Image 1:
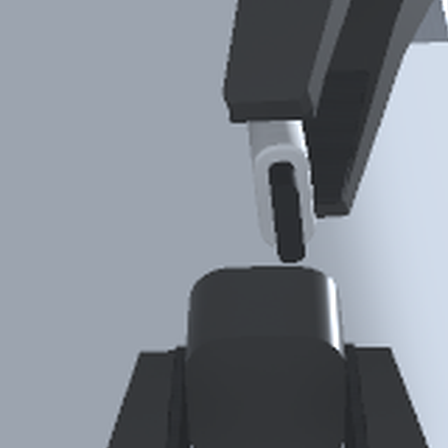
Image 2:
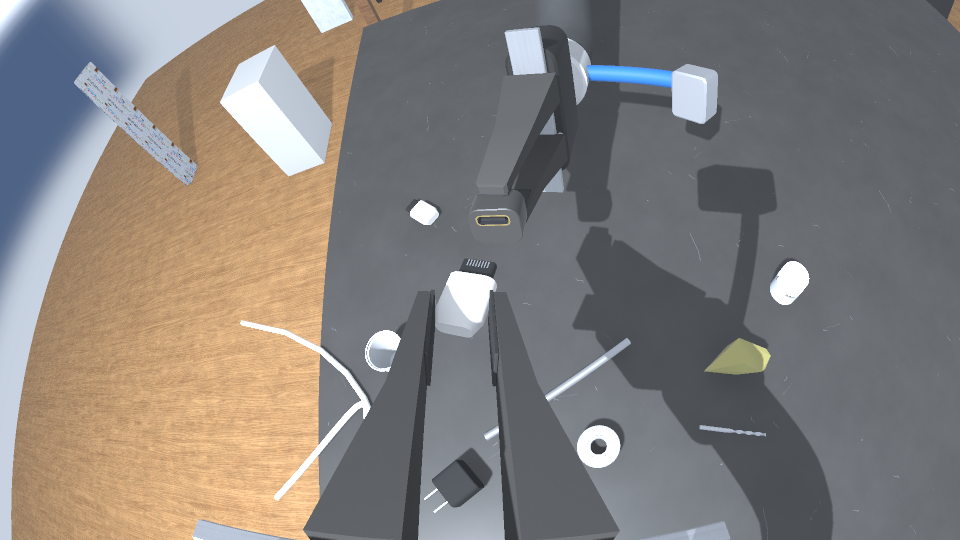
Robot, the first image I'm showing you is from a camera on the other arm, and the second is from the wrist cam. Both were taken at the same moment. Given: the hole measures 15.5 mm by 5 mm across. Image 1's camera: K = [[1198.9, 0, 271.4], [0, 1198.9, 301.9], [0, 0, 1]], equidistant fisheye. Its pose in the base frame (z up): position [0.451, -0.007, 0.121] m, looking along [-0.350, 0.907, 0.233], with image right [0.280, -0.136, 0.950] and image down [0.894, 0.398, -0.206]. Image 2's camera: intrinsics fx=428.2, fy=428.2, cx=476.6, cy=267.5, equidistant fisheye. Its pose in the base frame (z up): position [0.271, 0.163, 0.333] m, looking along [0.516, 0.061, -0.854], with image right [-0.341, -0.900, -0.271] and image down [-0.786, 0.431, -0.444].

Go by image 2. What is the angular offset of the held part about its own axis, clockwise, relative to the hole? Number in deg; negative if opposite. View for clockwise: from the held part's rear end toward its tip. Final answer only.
5

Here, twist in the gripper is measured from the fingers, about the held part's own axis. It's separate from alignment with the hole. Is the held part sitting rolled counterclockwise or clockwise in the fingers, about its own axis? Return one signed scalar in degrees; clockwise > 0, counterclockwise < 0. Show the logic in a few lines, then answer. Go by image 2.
Across its tip, its midline runs from [464, 261] to [497, 265]
Square in the fingers, that would run from [463, 258] to [497, 267]
So it's rolled about 11° counterclockwise
Answer: -11

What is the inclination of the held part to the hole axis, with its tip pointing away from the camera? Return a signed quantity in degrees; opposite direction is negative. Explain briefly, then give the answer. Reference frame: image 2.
Tip at [480, 263]
30 mm back along its center line: [458, 319]
If it were straight, that would be at [464, 317]
The difference has a component of 3.5 px away from the camera
At about 1.4 px/mm, that's 3.5 / 1.4 = 2.5 mm
Its rear end leans asin(2.5 / 30) = 5° that way, so its tip points towards the camera
Answer: -5

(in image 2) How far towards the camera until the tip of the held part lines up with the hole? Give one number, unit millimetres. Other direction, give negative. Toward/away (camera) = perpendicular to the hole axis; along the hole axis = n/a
0.0
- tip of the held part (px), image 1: [288, 225]
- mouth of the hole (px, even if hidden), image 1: [293, 335]
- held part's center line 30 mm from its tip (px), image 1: [277, 150]
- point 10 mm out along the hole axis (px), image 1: [291, 294]
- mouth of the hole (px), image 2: [492, 220]
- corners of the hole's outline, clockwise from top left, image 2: [476, 217], [507, 216], [509, 224], [478, 224]
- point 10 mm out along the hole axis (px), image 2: [488, 234]
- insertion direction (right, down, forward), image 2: [0.21, -0.72, 0.66]
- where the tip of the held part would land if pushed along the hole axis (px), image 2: [492, 220]
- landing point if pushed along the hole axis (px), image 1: [293, 335]
